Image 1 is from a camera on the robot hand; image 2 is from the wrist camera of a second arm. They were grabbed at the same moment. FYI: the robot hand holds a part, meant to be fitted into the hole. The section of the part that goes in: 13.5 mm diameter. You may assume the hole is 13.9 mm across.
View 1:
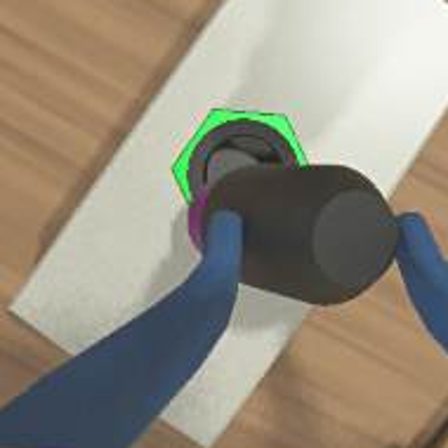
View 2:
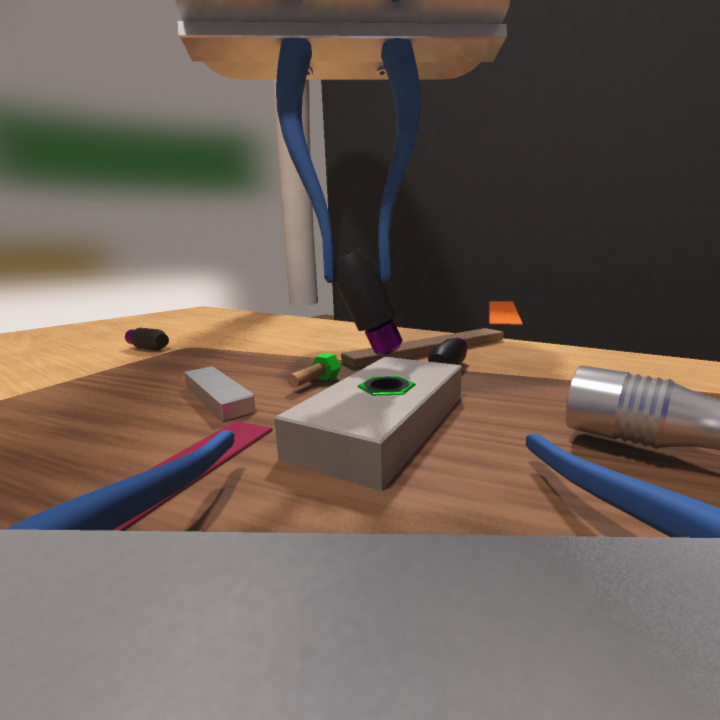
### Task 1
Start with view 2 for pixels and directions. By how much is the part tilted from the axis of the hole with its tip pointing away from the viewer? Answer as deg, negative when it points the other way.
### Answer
3
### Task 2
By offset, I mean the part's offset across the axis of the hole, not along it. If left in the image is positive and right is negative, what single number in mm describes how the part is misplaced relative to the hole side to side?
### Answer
-1.8 mm
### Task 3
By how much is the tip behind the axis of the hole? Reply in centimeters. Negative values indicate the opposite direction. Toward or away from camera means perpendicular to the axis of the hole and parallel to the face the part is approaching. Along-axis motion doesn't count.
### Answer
0.72
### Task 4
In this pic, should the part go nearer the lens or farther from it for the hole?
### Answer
Nearer
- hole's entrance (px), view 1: (243, 174)
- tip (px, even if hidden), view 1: (223, 219)
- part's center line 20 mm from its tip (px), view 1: (275, 227)
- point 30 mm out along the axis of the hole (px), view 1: (239, 176)
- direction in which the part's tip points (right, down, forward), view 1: [-0.39, 0.12, 0.91]
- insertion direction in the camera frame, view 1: [0.00, 0.14, 0.99]
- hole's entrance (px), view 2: (386, 383)
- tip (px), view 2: (390, 350)
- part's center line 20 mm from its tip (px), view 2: (371, 308)
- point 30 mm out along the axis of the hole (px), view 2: (385, 313)
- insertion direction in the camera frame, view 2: [0.04, 0.96, 0.27]
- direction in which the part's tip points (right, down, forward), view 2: [0.42, 0.86, 0.27]
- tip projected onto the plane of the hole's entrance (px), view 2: (390, 378)
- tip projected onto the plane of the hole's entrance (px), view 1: (226, 215)
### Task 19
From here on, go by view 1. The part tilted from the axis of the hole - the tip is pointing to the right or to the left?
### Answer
left
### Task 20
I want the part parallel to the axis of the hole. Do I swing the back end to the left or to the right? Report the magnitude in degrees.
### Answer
23° left
